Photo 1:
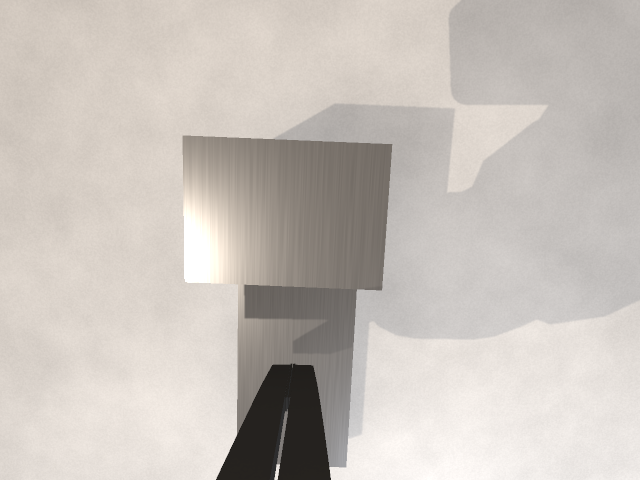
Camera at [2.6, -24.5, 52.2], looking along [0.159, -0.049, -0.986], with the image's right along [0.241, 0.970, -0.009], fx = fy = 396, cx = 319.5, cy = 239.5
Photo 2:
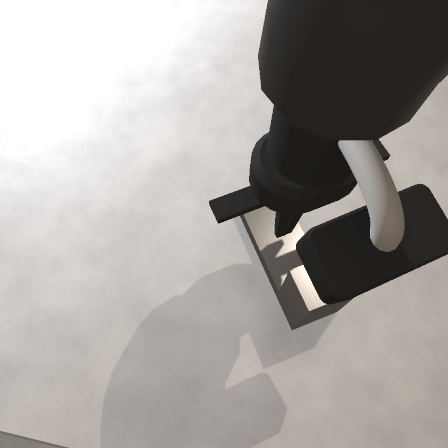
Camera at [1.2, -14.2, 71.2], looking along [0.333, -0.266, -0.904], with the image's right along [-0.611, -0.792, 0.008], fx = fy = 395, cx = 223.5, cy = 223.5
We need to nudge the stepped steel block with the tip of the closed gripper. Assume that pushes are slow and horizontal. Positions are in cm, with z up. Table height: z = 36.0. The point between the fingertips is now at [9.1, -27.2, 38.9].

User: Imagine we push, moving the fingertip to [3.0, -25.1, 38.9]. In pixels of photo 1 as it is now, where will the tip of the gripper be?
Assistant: [307, 189]

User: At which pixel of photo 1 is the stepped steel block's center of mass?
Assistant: [296, 270]

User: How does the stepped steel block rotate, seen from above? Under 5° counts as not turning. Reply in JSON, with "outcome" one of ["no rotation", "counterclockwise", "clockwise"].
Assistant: {"outcome": "no rotation"}

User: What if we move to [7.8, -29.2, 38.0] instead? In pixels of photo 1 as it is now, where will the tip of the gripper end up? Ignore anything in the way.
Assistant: [236, 337]

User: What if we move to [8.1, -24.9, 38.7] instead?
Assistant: [349, 325]

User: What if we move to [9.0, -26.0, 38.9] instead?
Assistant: [325, 358]

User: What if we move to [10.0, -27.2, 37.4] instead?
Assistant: [301, 372]

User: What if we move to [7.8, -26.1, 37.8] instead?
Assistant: [315, 317]

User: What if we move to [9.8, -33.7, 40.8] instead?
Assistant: [99, 461]
